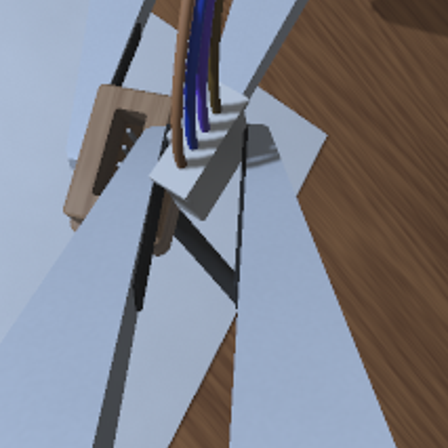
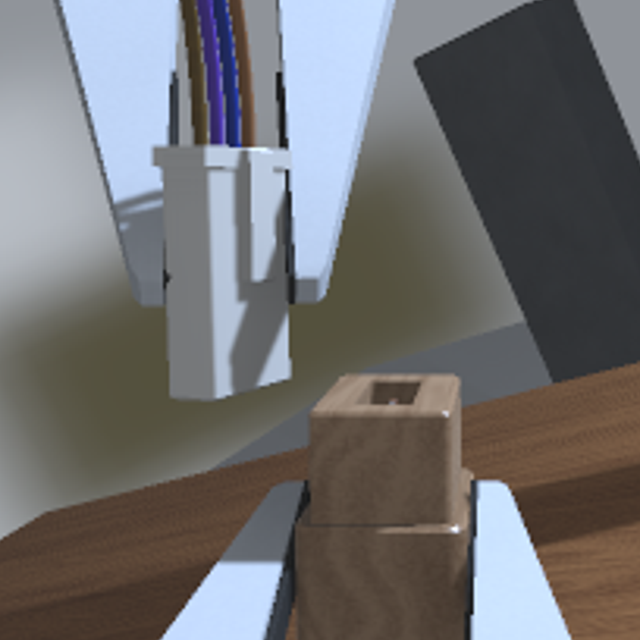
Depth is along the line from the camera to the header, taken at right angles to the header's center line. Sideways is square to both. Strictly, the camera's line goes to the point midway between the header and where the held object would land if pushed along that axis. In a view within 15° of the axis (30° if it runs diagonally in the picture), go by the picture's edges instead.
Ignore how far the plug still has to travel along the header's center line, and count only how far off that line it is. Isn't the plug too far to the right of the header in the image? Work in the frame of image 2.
No

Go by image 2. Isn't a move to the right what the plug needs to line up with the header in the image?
Yes

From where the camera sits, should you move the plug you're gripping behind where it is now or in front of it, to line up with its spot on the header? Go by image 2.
In front

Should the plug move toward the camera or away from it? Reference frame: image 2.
toward
